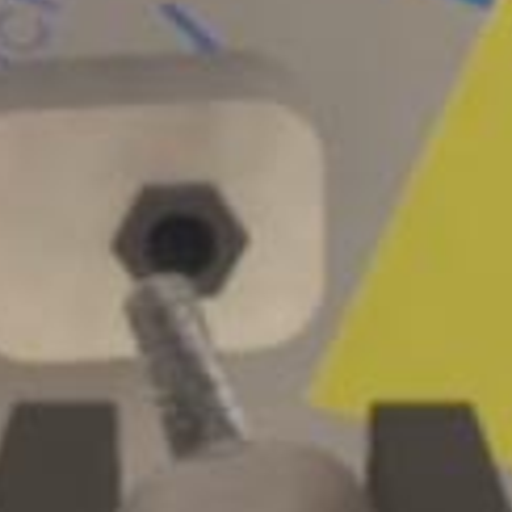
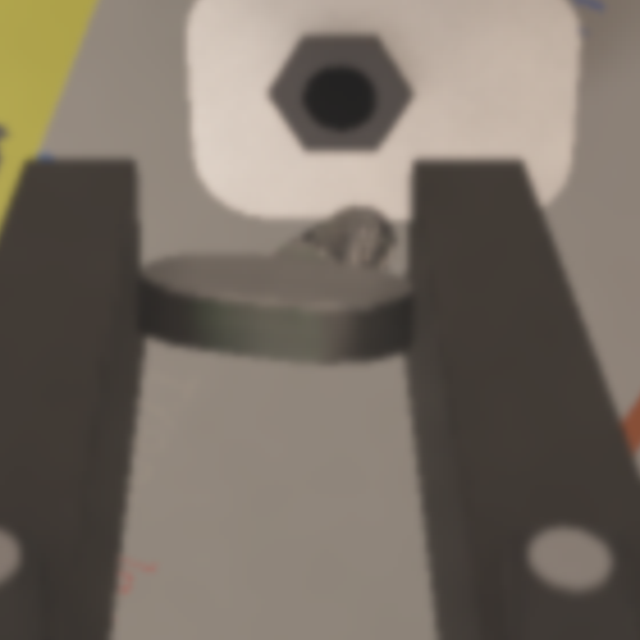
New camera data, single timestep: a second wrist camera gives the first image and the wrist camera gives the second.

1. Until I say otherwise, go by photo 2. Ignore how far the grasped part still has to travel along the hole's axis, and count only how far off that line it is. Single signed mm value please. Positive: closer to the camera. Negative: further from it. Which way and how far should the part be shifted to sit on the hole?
4.0
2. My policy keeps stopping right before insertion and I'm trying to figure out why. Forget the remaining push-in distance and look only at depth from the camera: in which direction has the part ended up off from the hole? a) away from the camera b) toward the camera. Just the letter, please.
a
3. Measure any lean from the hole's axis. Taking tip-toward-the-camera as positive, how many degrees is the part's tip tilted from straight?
-22.2 degrees
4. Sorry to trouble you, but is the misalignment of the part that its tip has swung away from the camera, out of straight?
Yes
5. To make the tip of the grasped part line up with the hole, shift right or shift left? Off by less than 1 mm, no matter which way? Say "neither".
left
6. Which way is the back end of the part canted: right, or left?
It's canted left.
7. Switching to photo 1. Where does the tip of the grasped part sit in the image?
[158, 298]
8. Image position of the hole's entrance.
[180, 246]
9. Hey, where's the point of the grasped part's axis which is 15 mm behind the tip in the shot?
[197, 408]
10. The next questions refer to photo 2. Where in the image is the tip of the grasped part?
[361, 240]
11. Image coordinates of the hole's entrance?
[340, 98]
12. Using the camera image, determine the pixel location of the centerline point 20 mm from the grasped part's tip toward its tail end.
[308, 279]
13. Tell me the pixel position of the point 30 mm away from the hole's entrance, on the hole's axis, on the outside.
[326, 244]
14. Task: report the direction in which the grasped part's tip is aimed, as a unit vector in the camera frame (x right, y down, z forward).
[0.29, -0.09, 0.95]
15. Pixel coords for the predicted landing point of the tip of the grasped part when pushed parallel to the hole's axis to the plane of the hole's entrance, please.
[367, 131]
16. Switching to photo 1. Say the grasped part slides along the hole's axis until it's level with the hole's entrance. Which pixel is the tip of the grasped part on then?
[152, 215]
